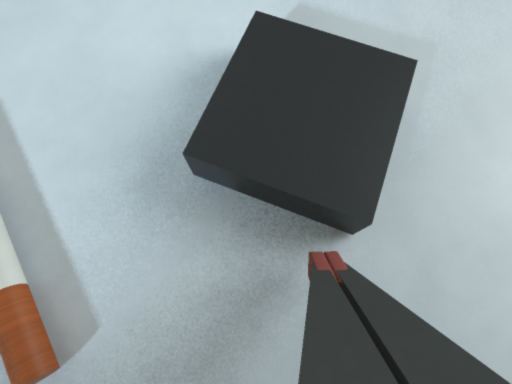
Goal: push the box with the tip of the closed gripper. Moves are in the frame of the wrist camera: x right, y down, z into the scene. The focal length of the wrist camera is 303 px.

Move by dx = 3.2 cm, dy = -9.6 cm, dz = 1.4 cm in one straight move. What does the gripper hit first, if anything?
The box

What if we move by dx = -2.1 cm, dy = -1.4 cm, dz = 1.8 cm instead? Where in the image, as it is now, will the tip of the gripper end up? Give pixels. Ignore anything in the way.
(273, 226)
